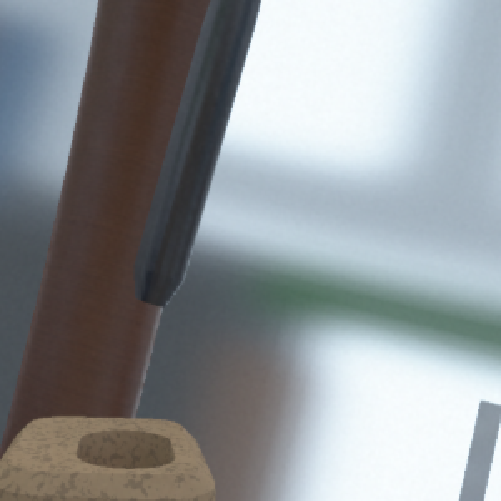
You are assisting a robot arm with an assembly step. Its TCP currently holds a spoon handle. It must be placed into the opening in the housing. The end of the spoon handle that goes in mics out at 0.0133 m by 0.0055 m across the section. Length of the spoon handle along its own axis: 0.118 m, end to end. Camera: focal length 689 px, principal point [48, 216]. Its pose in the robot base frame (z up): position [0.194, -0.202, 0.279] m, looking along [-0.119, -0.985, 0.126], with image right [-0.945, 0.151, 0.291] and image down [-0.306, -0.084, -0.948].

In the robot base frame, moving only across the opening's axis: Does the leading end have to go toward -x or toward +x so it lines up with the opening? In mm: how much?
+x, 2.9 mm
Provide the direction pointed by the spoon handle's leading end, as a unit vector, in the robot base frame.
[-0.03, -0.09, -1.00]
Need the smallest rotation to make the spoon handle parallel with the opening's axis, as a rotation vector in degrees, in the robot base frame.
[5, 15, -2]
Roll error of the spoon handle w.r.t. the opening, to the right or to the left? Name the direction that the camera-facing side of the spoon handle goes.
right
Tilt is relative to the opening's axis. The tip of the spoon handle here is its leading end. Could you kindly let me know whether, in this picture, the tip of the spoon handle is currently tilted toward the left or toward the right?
The tip is tilted toward the left.
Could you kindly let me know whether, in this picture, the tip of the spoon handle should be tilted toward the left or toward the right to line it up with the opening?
The tip should be tilted toward the right.
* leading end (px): [149, 302]
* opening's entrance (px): [125, 447]
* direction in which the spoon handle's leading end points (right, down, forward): [-0.28, 0.96, -0.03]
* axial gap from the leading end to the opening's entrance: 19.2 mm
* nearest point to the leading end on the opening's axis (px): [123, 301]
